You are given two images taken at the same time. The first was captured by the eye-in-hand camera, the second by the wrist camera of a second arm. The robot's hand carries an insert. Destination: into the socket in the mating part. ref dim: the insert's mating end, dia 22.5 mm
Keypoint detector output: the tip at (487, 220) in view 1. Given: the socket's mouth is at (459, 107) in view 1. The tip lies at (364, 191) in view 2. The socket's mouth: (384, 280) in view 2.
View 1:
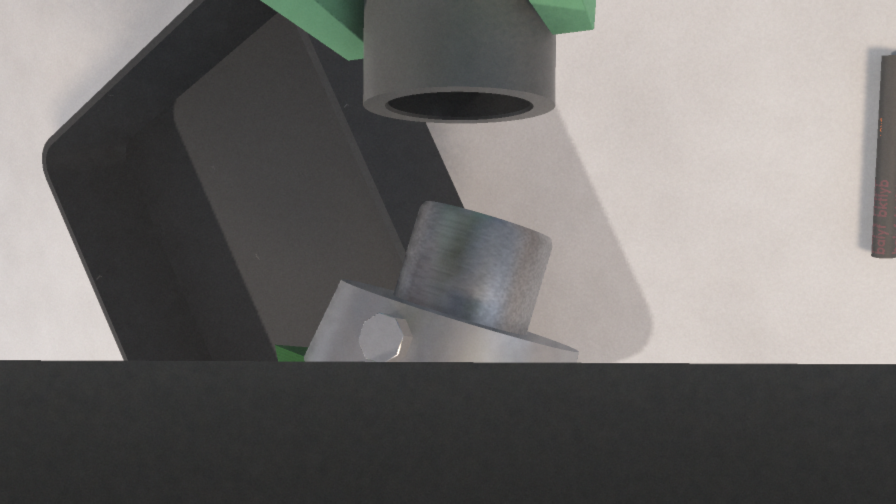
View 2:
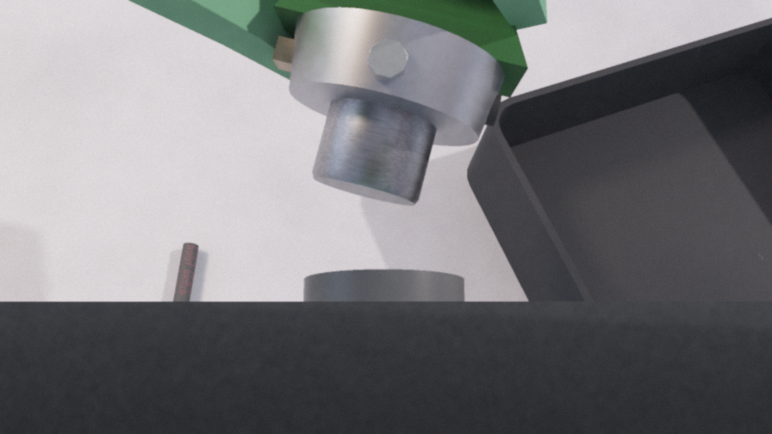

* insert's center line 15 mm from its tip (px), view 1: (461, 309)
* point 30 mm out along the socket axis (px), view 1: (458, 291)
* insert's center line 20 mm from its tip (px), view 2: (388, 98)
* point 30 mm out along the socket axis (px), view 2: (384, 133)
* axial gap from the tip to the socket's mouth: 1.8 cm
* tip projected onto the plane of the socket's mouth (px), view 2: (363, 281)
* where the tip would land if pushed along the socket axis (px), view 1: (488, 107)
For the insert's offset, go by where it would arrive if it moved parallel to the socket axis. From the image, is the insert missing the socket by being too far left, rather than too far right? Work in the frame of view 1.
No
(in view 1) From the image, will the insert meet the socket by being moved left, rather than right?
Yes
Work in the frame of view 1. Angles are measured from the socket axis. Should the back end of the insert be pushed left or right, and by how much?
Right, 16°
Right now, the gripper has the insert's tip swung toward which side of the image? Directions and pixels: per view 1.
Right
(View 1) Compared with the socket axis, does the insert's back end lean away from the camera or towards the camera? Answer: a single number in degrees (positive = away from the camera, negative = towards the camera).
-1
